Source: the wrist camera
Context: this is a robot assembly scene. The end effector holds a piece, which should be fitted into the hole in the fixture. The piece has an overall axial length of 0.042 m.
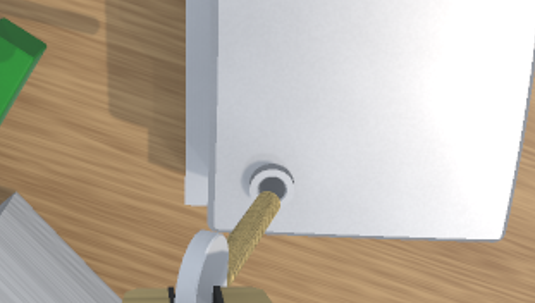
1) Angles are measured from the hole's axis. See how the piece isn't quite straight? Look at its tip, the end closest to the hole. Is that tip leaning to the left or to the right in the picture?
Right
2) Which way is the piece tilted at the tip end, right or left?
Right
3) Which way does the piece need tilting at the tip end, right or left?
Left
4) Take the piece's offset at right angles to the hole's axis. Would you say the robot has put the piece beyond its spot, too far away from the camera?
No
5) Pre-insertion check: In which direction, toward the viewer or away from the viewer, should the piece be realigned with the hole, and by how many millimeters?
Away from the viewer, 7 mm
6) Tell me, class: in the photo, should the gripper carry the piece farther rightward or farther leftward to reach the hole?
It should carry it farther rightward.
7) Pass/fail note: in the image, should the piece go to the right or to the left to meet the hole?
To the right
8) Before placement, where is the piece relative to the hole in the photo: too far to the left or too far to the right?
It's too far to the left.
